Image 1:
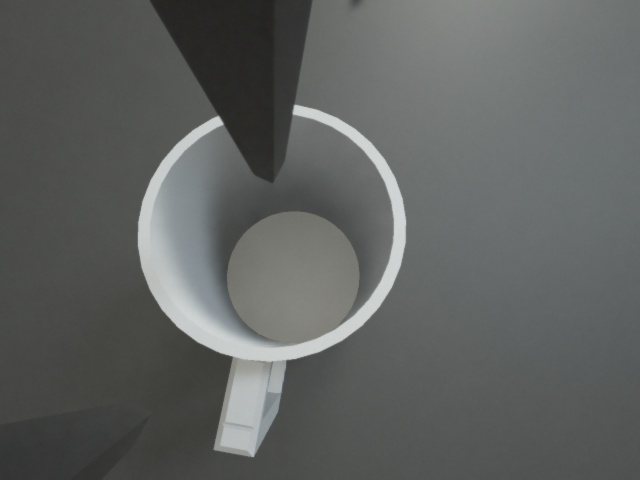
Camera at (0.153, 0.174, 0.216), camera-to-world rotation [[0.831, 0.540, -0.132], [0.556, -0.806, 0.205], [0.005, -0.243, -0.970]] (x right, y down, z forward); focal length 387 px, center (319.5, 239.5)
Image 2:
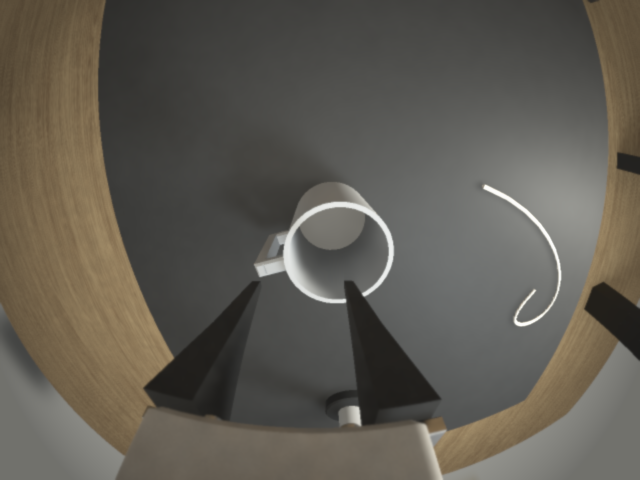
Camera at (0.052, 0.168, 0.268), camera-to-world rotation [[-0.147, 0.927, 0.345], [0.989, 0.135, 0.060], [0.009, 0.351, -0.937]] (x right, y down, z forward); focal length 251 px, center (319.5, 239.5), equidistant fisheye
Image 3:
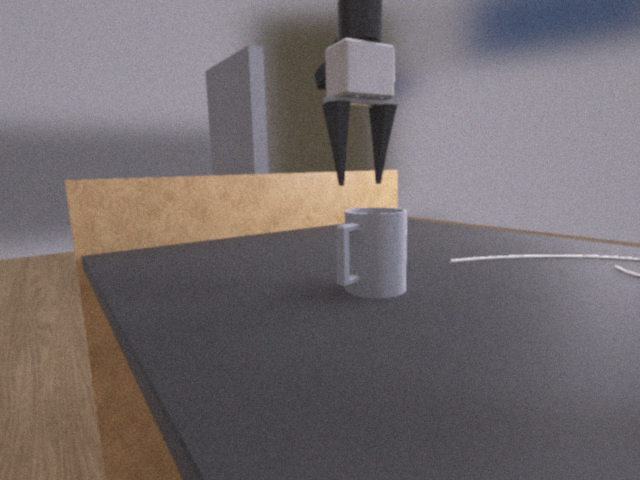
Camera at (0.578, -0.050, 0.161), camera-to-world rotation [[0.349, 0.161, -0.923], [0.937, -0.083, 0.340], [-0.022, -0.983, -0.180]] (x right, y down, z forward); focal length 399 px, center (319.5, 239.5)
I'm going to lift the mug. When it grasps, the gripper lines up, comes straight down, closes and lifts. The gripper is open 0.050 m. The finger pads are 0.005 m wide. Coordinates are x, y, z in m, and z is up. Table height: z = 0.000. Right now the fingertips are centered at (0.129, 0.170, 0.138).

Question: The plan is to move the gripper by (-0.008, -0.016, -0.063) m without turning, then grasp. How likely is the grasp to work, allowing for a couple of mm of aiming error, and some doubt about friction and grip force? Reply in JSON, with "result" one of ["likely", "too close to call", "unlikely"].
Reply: {"result": "likely"}

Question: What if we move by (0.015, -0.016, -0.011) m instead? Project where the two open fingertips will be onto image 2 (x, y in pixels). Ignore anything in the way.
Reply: (239, 291) and (313, 291)

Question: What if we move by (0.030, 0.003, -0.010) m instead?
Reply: (266, 313) and (338, 313)
